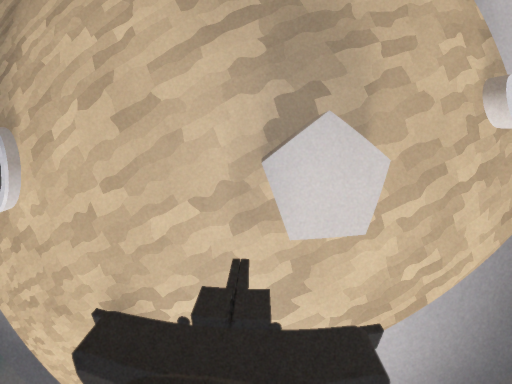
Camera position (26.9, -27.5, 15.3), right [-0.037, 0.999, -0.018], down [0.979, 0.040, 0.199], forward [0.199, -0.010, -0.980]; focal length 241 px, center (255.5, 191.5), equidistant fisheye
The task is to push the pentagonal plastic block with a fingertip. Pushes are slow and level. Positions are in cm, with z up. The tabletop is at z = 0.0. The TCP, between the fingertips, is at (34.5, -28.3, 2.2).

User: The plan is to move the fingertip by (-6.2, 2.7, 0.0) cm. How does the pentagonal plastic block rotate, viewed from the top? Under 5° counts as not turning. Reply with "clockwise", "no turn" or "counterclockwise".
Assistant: clockwise

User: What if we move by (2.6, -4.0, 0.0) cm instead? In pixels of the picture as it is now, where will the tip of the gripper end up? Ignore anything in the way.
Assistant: (182, 298)

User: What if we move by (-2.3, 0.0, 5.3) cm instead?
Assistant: (231, 289)
